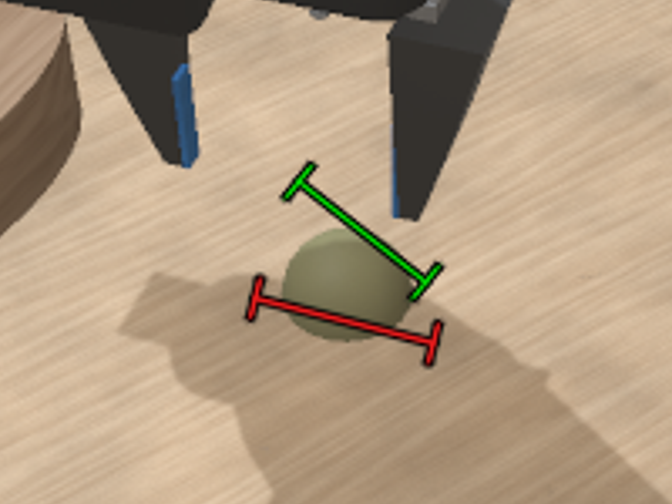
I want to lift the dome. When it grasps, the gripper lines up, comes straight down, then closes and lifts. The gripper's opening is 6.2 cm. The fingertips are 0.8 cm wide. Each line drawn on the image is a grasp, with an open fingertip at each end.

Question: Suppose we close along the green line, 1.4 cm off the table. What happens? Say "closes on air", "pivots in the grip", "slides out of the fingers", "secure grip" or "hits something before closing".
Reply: slides out of the fingers
